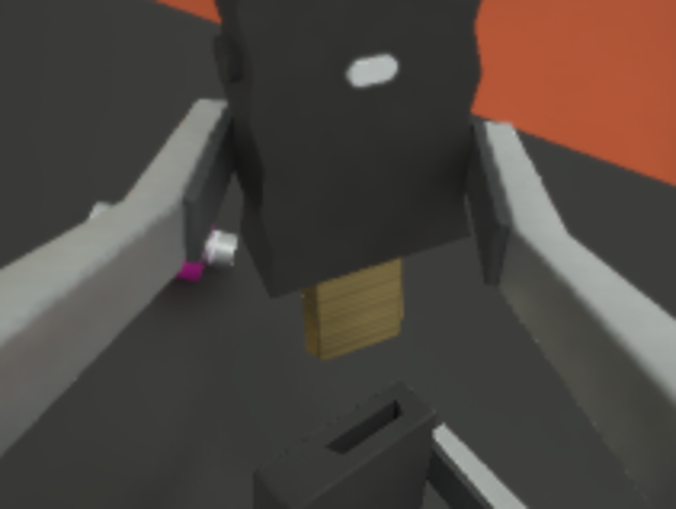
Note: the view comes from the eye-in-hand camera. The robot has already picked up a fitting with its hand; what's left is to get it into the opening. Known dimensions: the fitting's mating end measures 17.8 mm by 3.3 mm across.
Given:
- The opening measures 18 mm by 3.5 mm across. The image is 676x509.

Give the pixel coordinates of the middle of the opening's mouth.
[368, 427]
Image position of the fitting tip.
[358, 341]
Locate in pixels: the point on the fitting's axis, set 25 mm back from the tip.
[354, 227]
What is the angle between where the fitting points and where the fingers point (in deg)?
85
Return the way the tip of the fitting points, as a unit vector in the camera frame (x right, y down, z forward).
[0.01, 0.86, 0.52]
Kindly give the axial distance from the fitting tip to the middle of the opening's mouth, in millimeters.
21.5
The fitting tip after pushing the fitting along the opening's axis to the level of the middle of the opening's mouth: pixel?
[349, 430]
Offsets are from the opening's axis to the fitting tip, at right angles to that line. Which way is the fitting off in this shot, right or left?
It's off to the left.
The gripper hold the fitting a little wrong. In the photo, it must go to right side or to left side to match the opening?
Right side
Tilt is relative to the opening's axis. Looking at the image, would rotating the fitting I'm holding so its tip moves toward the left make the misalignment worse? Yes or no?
No
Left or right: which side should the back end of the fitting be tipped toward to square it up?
Right
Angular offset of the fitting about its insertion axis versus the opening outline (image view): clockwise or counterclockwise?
clockwise
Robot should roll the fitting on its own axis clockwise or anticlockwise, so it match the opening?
anticlockwise
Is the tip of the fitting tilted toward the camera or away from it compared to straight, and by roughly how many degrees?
Away from the camera, 5°
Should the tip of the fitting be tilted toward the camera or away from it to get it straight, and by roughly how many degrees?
Toward the camera, 5°
